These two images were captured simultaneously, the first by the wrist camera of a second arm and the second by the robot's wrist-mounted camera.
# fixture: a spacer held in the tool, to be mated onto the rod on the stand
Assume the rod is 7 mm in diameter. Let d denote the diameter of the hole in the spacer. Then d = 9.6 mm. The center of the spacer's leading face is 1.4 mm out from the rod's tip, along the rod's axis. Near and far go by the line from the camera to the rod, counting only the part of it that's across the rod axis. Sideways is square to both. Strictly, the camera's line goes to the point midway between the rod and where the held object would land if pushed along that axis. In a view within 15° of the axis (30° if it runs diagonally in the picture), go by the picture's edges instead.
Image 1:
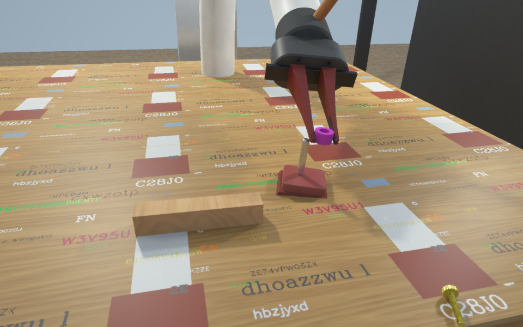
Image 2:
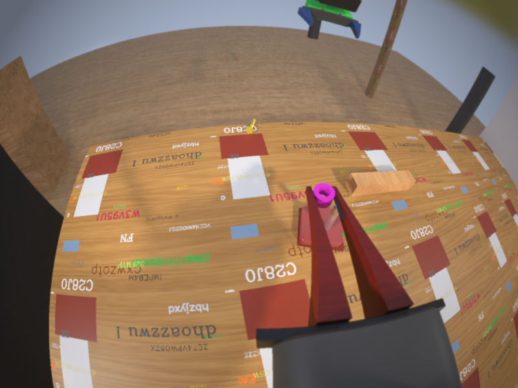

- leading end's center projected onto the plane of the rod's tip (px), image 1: (321, 142)
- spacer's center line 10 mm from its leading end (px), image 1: (324, 131)
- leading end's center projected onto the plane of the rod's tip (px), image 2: (321, 200)
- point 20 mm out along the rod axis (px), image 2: (345, 191)
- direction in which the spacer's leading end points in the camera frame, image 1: [-0.10, 0.87, 0.48]
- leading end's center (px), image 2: (321, 199)
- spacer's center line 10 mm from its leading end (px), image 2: (324, 192)
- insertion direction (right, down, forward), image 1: [-0.10, 0.87, 0.47]

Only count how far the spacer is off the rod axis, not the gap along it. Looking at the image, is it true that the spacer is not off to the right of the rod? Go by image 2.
Yes
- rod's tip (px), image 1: (306, 138)
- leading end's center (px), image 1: (322, 141)
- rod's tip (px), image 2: (338, 206)
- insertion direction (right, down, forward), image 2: [0.01, 0.59, 0.81]
